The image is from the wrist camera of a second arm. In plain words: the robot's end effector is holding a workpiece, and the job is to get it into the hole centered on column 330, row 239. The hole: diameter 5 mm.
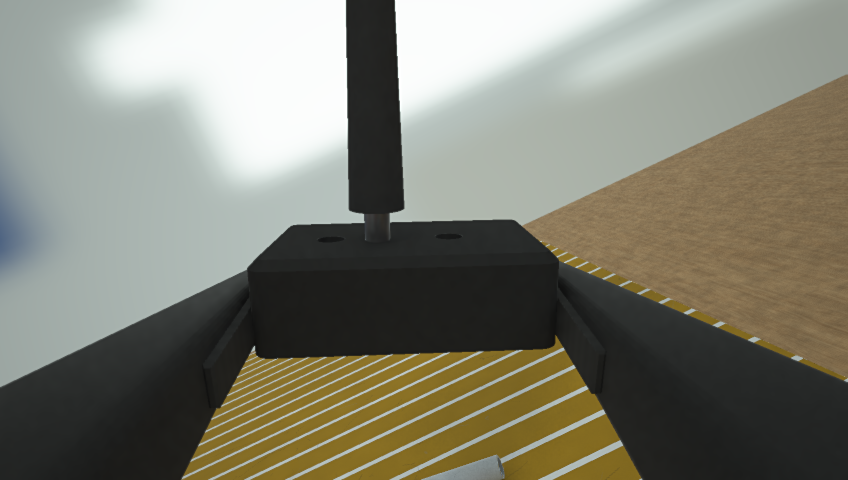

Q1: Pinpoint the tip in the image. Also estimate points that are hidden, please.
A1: [377, 239]
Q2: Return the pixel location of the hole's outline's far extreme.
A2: [331, 236]
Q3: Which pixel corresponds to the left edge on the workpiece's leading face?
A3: [364, 240]
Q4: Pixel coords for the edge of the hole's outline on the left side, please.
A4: [316, 239]
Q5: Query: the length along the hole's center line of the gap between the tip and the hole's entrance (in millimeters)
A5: 0.2
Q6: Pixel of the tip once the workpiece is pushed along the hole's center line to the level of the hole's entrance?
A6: [377, 240]
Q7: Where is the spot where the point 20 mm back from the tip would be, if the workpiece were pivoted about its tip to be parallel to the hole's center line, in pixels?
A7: [373, 124]
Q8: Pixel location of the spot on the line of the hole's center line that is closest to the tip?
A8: [330, 237]
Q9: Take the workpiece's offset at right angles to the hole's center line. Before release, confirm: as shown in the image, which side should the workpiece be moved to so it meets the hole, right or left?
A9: Left
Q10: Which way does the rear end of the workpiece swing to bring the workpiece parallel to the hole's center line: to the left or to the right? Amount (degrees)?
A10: 0°
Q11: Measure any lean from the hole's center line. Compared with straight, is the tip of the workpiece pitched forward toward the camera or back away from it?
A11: The tip is pitched back away from the camera.
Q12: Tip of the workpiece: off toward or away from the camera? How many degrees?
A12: Away, 2°
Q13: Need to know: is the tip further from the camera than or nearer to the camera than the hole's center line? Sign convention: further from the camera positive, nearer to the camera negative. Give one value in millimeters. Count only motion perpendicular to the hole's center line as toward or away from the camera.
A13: -3.3
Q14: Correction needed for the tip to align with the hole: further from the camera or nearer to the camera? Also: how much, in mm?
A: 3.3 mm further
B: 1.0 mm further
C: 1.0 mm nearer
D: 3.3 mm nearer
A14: A
